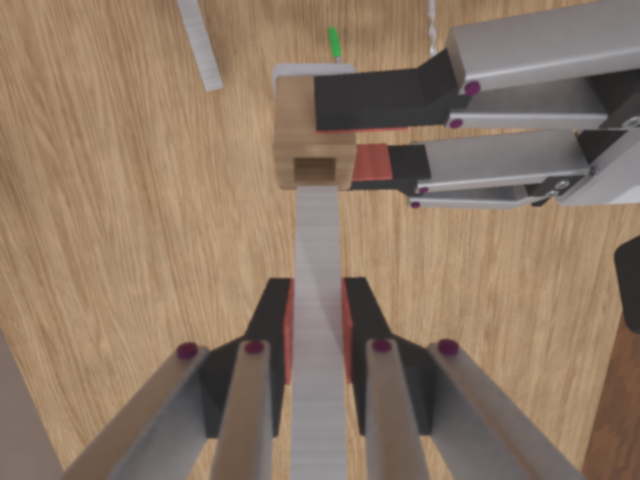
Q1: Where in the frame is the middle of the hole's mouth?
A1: (314, 170)
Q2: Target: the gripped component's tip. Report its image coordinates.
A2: (317, 196)
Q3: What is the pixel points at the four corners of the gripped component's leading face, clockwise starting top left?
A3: (296, 186), (337, 186), (336, 205), (298, 205)
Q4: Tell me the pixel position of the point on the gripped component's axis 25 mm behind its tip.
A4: (317, 254)
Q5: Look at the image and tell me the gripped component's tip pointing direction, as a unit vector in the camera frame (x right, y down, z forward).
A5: [-0.01, -0.91, 0.42]
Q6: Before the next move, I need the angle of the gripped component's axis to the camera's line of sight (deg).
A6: 60°
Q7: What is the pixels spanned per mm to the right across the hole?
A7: 2.6
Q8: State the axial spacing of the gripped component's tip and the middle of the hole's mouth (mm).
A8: 6.6 mm
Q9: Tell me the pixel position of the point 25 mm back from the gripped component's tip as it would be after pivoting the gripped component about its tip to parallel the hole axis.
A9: (318, 254)
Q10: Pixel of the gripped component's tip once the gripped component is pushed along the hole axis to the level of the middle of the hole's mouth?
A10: (317, 182)
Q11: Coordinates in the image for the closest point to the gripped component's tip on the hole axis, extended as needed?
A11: (314, 185)
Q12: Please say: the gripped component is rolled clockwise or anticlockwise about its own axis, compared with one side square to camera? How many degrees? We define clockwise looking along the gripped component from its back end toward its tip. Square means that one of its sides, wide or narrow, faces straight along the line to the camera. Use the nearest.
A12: 0°
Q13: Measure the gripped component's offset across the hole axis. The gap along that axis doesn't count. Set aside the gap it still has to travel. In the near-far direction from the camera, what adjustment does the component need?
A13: Move it nearer the camera.
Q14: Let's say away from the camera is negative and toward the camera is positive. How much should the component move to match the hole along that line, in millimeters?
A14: +8.6 mm
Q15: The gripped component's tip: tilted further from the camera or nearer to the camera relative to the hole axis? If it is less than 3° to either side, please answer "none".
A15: none
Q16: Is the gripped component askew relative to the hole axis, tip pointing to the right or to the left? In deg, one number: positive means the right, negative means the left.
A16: 0
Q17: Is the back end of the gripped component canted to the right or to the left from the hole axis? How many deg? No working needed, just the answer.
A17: 0°
